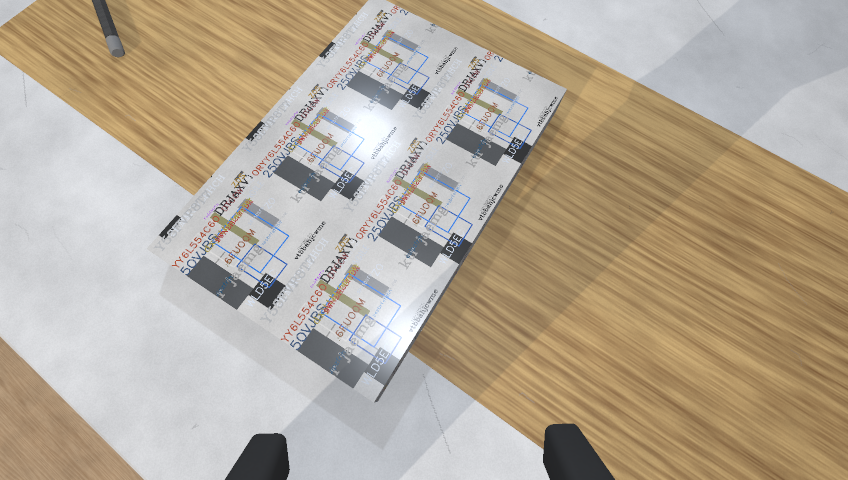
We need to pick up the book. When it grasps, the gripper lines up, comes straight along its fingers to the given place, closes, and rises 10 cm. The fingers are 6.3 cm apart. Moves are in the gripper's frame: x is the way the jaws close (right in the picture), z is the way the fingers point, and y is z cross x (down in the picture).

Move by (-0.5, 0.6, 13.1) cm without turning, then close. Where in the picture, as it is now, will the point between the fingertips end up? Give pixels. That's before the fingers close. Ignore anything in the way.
(405, 282)

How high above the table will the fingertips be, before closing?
1.8 cm

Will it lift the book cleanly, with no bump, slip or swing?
No.
